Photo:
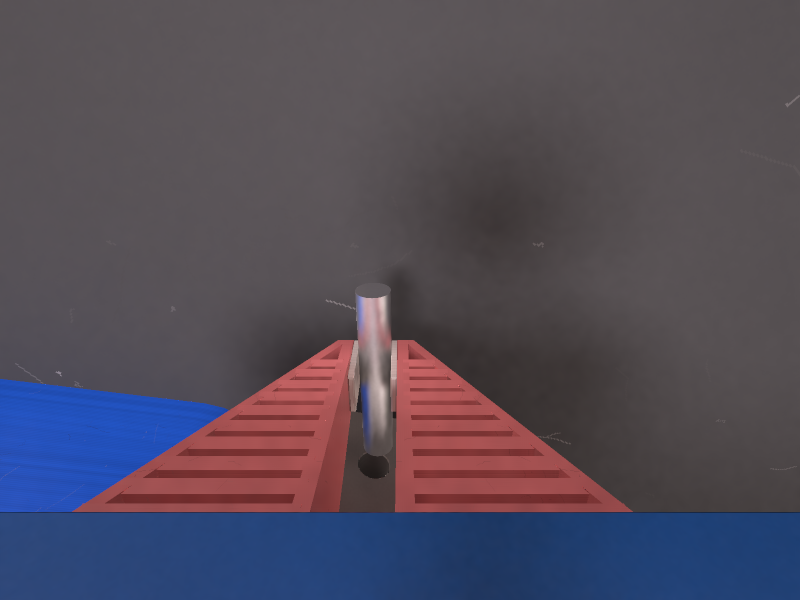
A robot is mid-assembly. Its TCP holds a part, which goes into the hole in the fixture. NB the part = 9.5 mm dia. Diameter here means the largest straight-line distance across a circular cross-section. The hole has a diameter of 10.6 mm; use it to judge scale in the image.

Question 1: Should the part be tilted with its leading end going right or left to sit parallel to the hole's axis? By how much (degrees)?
left, 13 deg
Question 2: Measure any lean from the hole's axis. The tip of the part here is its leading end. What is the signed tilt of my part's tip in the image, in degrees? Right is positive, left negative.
13°
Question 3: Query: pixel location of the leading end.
(378, 444)
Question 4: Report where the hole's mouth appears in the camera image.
(374, 464)
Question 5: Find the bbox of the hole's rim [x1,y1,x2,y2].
[358, 451, 389, 478]
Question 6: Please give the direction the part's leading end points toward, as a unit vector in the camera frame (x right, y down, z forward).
[0.00, 0.89, 0.45]
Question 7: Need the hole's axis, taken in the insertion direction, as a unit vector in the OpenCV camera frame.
[-0.22, 0.86, 0.45]
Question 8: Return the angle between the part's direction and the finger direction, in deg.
90 deg
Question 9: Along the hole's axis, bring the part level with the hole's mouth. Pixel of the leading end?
(372, 464)
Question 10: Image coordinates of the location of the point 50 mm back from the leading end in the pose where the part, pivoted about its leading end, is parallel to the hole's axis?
(414, 315)
